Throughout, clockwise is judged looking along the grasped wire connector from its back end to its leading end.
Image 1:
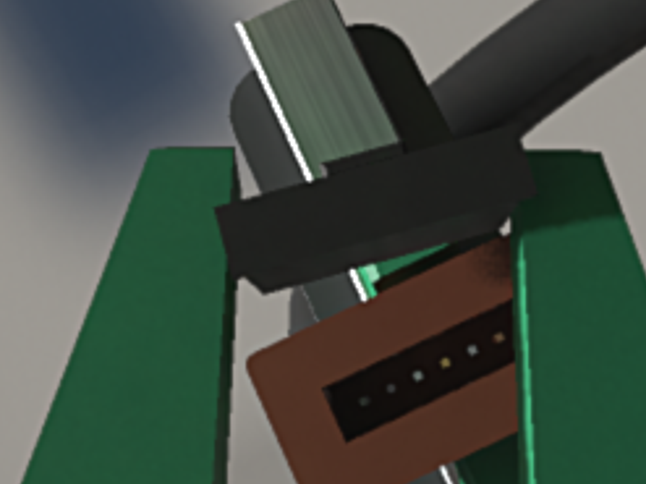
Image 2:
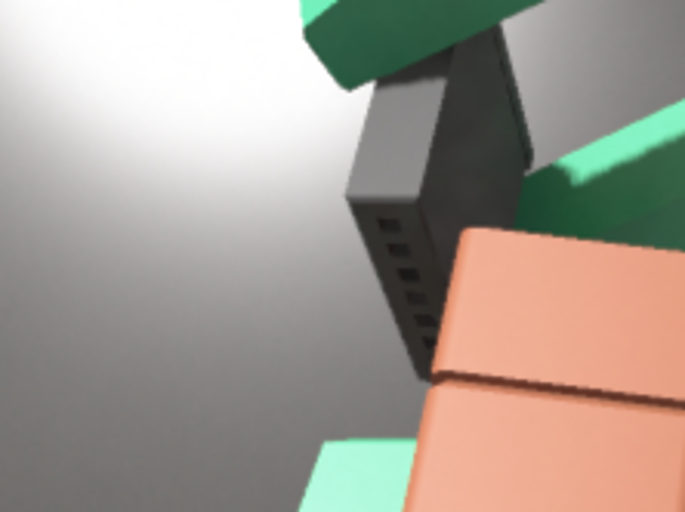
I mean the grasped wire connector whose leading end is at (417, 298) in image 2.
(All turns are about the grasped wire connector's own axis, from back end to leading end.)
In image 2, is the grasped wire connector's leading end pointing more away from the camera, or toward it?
toward
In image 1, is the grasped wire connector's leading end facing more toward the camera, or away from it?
away
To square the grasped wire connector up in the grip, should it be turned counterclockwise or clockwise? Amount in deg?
clockwise, 16°
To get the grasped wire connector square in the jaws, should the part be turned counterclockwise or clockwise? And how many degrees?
clockwise, 16°
